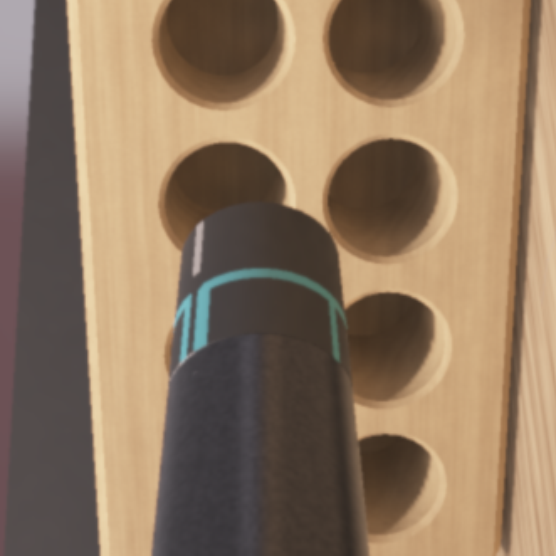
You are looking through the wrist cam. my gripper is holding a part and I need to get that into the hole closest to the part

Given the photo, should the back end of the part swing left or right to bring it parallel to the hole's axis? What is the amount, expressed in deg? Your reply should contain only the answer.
Right, 4°

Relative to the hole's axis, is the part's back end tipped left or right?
Left

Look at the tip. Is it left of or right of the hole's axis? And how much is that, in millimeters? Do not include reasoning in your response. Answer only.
Right, 4 mm

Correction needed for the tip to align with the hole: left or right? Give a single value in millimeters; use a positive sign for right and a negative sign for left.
-4

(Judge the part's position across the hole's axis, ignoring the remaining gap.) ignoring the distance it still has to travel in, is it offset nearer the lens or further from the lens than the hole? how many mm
nearer the lens, 4 mm

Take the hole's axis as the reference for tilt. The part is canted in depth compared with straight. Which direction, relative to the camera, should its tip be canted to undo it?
Away from the camera
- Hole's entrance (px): (227, 204)
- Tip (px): (260, 262)
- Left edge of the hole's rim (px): (164, 208)
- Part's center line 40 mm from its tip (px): (260, 533)
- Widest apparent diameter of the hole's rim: 126 px
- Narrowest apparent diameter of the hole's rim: 119 px
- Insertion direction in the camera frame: [-0.05, -0.24, 0.97]
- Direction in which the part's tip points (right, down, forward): [-0.01, -0.57, 0.82]
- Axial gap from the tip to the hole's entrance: 42 mm
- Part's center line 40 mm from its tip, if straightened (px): (278, 415)
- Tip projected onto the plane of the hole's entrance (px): (250, 178)
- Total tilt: 21°
